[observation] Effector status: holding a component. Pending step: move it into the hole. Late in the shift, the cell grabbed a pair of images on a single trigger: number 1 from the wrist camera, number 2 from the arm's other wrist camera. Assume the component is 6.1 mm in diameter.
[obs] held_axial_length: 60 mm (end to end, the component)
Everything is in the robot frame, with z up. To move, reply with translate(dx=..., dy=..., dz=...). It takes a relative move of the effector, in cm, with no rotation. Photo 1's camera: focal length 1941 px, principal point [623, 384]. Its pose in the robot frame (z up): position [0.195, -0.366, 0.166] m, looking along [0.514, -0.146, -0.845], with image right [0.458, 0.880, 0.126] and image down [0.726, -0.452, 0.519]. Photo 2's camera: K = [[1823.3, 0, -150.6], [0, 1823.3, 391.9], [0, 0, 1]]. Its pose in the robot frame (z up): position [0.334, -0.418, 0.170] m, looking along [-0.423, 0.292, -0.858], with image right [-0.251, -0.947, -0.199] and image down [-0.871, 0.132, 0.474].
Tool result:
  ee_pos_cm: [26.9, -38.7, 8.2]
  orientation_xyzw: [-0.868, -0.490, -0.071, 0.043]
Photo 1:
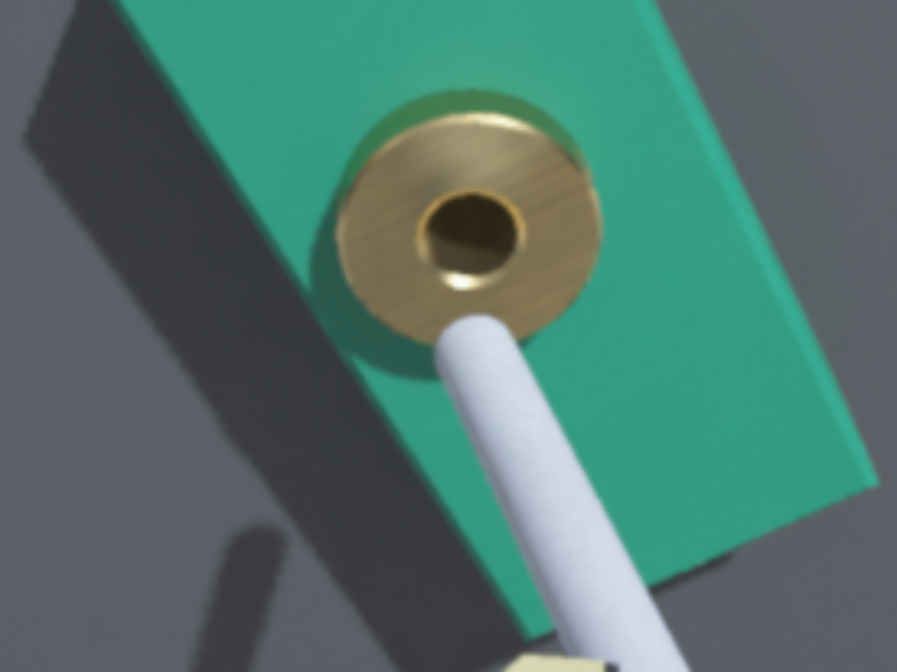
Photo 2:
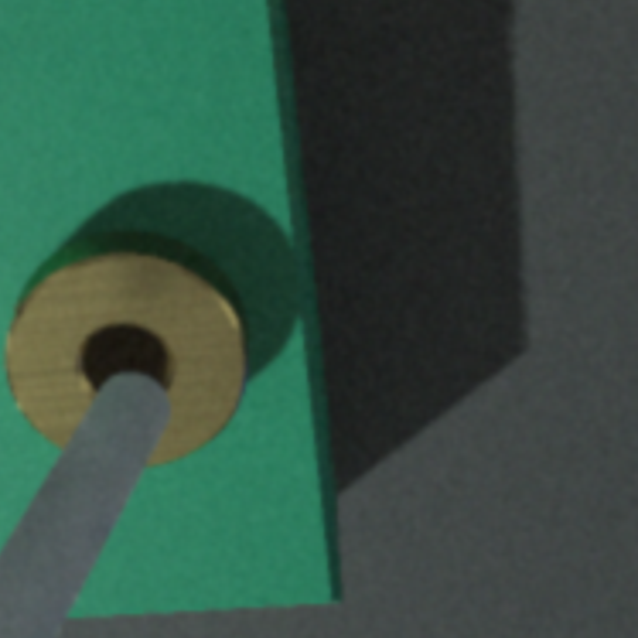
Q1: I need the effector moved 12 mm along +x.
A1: translate(dx=1.2, dy=0.0, dz=0.0)
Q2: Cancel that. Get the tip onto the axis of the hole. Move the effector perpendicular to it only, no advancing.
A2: translate(dx=-0.3, dy=0.2, dz=0.0)
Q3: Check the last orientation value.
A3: [-0.868, -0.490, -0.071, 0.043]
